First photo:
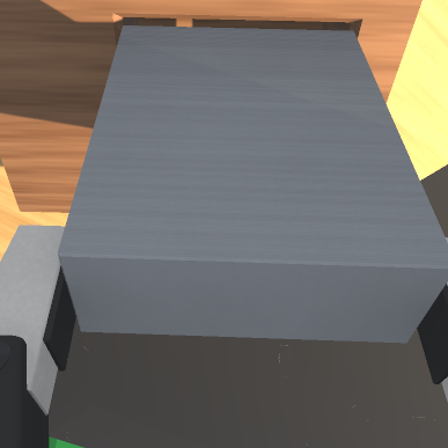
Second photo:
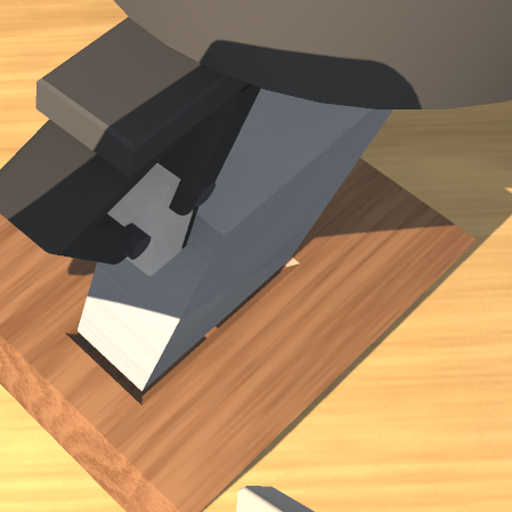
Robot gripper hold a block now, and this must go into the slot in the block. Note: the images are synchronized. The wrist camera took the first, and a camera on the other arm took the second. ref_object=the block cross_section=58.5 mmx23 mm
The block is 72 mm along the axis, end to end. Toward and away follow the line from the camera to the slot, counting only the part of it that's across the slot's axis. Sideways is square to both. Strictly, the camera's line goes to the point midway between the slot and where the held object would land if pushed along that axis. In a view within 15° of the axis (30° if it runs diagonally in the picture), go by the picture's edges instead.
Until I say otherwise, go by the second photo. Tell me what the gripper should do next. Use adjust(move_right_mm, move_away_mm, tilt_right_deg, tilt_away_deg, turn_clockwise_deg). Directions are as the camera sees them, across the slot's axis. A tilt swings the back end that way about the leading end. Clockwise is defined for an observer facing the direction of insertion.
adjust(0.1, 0.3, 0, 0, 0)
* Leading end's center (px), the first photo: (234, 67)
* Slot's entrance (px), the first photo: (233, 64)
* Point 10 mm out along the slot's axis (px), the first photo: (234, 84)
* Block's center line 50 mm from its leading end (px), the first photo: (242, 202)
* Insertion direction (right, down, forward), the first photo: [0.03, -0.69, 0.72]
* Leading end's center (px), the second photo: (184, 295)
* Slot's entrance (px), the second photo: (184, 297)
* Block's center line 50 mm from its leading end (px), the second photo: (242, 182)
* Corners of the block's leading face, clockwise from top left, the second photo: (77, 331), (222, 209), (288, 260), (141, 391)
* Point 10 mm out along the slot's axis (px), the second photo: (193, 279)
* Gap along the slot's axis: 1.4 mm
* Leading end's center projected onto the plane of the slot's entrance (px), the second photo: (183, 298)
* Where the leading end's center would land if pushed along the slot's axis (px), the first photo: (234, 64)
